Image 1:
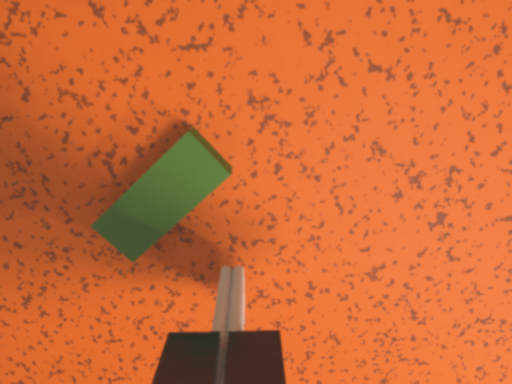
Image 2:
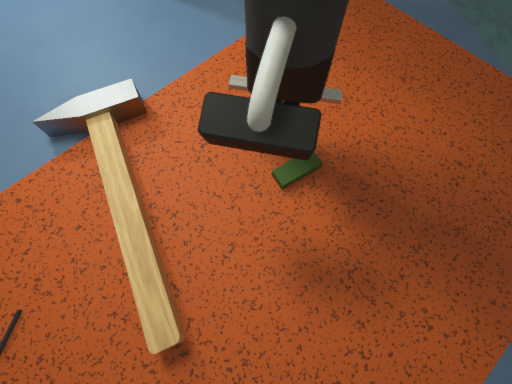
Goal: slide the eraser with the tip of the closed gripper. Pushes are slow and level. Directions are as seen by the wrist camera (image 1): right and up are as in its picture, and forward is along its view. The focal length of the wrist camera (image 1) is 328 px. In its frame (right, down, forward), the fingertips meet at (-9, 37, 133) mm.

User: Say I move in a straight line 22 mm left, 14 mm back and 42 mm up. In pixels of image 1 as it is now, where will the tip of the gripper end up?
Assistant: (169, 180)

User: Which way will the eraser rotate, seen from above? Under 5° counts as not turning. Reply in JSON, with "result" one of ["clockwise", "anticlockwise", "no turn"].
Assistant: {"result": "anticlockwise"}

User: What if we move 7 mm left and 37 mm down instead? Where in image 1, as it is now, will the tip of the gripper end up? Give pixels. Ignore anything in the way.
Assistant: (216, 375)

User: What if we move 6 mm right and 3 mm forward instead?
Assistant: (247, 281)

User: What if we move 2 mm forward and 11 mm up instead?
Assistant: (233, 257)

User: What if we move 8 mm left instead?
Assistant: (213, 284)
